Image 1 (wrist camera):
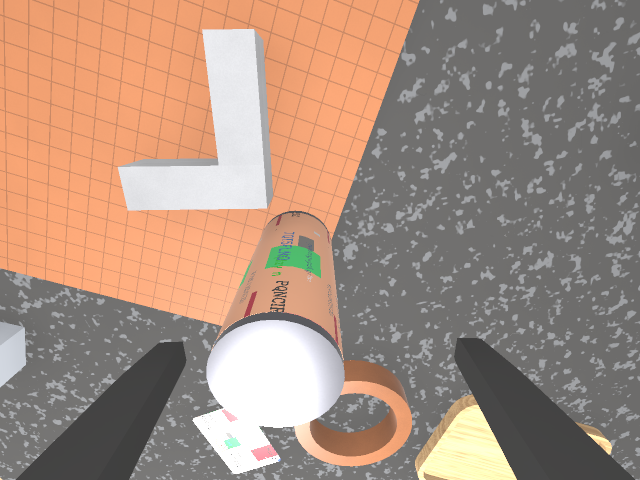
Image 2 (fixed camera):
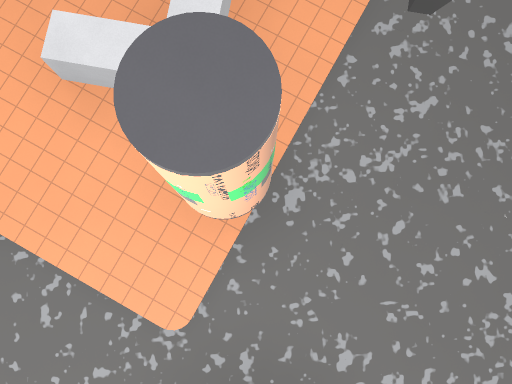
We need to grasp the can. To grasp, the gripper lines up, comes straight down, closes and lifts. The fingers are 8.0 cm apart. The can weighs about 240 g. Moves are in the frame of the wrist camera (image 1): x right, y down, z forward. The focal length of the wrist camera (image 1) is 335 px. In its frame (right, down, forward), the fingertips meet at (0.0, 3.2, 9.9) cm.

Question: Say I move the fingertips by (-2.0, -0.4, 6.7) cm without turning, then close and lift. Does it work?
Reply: Yes.
